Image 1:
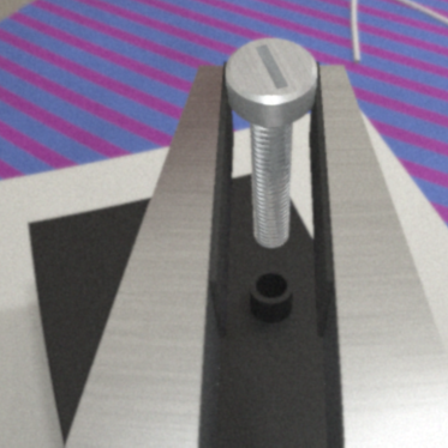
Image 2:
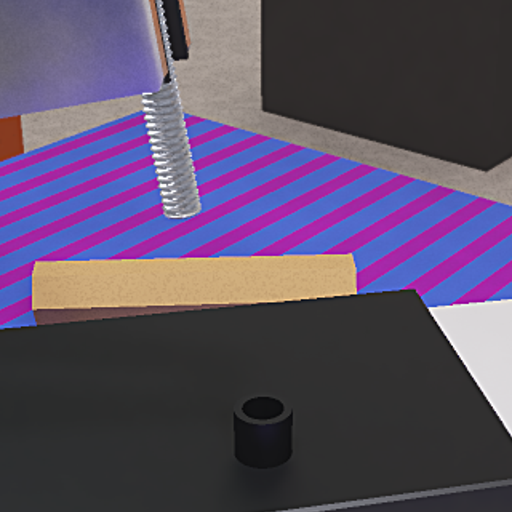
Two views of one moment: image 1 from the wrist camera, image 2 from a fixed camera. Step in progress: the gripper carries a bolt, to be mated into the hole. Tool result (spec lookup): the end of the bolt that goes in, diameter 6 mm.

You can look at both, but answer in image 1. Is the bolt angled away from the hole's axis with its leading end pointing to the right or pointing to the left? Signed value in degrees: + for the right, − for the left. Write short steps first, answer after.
Leading end at (271,234)
30 mm back along its center line: (271,124)
If it were straight, that would be at (272,102)
The difference has a component of 0.8 px to the left
At about 7.23 px/mm, that's 0.8 / 7.23 = 0.1 mm
Its top leans asin(0.1 / 30) = 0° that way
Answer: 0
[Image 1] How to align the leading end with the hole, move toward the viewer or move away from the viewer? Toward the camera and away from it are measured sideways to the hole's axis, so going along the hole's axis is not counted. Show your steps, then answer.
Image 1: leading end at (271,234), hole at (271,285)
Image 2: leading end at (183,212), hole at (263,408)
Let g be the gap along the axis, d the offset away from image 1's camera, and s the offset to the right in image 1
s ≈ -0.1 mm
In image 1 it looks 9.0 mm out along the axis: 0.56 g + 0.83 d = 9.0
In image 2 it looks 30.2 mm out along the axis: 0.84 g - 0.09 d - 0.54 s = 30.2
Solving: g = 34.6 mm, d = -12.5 mm
Answer: away
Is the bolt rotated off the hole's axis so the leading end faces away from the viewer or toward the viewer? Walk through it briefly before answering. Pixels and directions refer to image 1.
Leading end at (271,234)
30 mm back along its center line: (271,124)
If it were straight, that would be at (272,102)
The difference has a component of 21.0 px toward the viewer
At about 4.7 px/mm, that's 21.0 / 4.7 = 4.5 mm
Its top leans asin(4.5 / 30) = 9° that way, so its leading end points away from the viewer
Answer: away
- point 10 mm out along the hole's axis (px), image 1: (271,259)
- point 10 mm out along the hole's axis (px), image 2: (262,356)
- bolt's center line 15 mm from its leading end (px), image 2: (165,120)
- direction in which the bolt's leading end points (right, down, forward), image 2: [0.12, 0.89, 0.43]
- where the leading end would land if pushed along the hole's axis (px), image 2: (190,401)
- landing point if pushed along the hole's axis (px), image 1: (270,332)
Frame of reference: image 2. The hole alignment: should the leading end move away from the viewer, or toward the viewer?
toward
